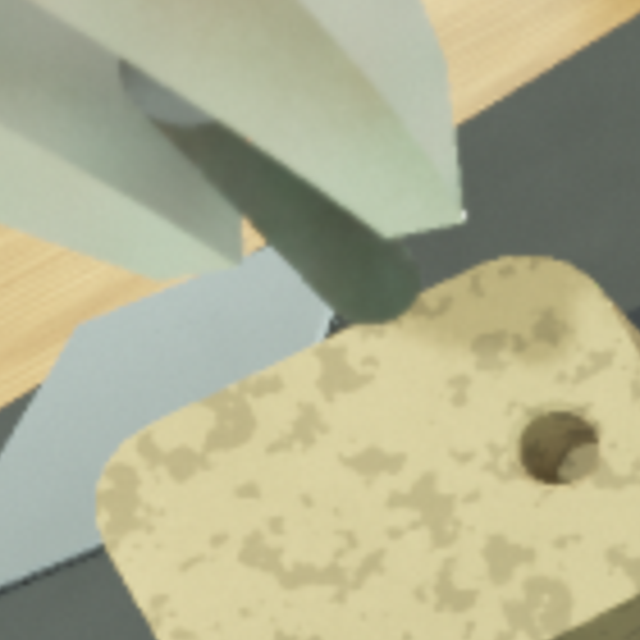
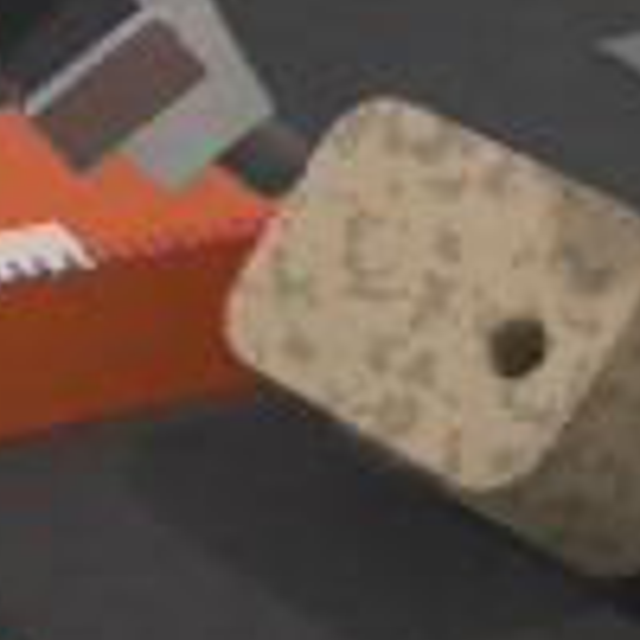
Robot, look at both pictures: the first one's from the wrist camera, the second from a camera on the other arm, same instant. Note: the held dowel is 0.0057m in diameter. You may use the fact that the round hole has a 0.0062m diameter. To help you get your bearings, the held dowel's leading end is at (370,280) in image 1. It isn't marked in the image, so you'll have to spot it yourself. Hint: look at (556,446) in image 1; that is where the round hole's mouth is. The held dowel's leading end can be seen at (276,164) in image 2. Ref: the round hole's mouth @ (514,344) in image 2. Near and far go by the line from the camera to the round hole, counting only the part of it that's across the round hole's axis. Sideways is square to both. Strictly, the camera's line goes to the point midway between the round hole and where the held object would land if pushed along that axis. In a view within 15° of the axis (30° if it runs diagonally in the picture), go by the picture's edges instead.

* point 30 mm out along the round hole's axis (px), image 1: (421,339)
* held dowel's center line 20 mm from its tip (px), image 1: (263,157)
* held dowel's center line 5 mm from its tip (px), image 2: (246,142)
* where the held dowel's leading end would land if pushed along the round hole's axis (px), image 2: (520,355)
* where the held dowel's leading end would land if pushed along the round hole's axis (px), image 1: (573,446)

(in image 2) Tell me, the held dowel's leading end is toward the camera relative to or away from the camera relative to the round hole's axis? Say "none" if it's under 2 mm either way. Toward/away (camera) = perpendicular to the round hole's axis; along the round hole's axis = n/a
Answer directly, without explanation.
none

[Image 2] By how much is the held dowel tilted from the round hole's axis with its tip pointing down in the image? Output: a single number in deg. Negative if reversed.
-0.6

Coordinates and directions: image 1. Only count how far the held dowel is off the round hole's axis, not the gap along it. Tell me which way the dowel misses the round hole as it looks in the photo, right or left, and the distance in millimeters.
Right, 1.3 millimeters

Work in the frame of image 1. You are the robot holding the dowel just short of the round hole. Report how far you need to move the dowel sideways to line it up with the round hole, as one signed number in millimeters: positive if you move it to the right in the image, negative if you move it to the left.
-1.3 mm
